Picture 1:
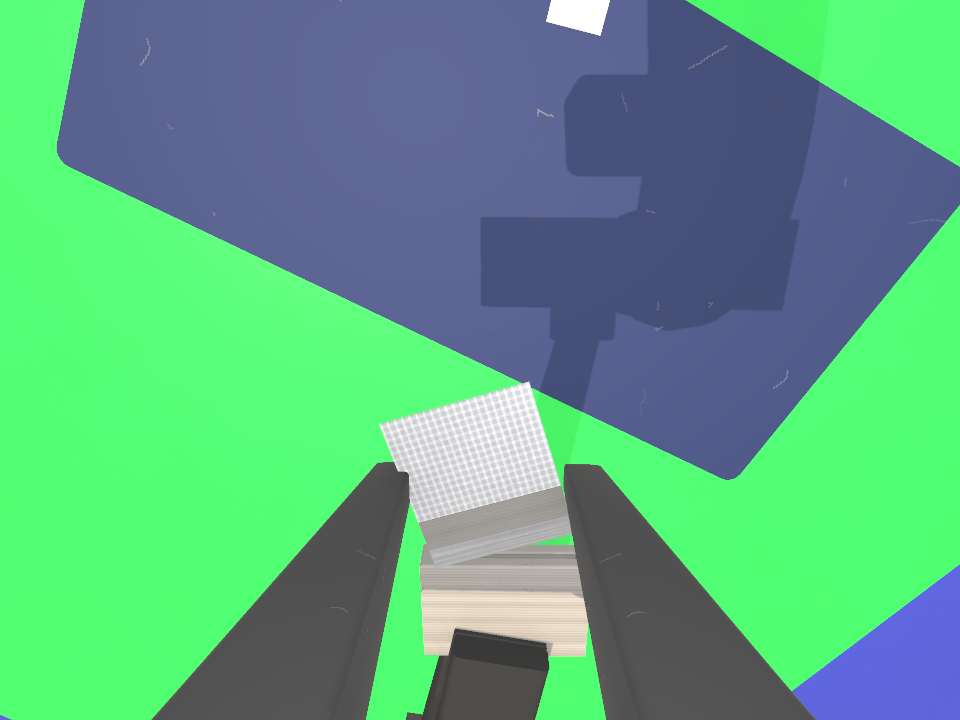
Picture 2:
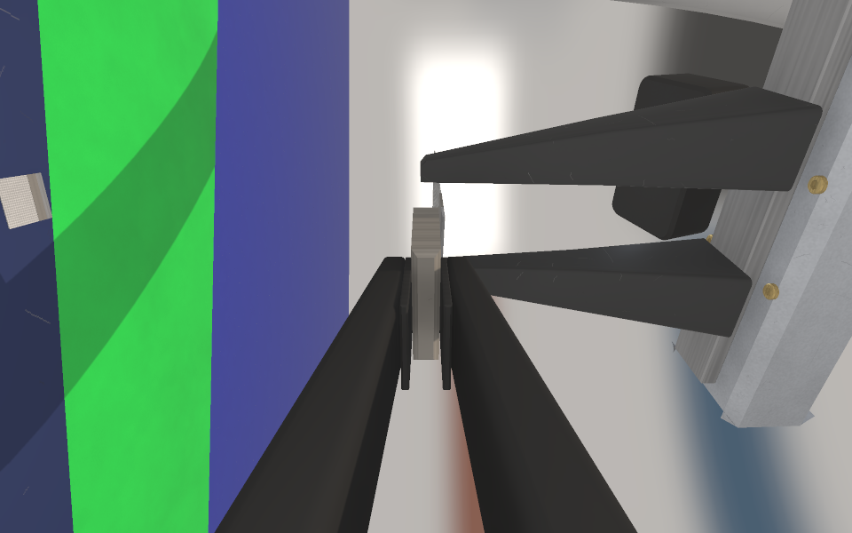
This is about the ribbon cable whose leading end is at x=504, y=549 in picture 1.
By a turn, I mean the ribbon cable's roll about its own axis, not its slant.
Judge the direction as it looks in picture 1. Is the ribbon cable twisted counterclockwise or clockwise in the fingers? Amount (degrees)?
1 degree clockwise
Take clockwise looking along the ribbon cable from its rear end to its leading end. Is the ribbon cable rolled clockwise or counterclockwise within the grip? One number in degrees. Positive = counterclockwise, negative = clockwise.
-1
